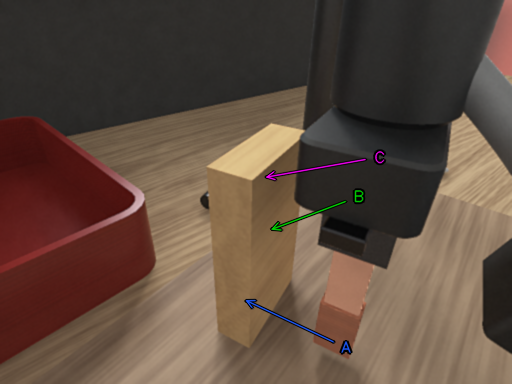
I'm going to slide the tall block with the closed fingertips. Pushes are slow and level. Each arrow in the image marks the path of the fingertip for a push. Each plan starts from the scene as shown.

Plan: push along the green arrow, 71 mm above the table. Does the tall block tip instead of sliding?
Yes

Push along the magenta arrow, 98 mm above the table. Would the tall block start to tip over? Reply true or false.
true
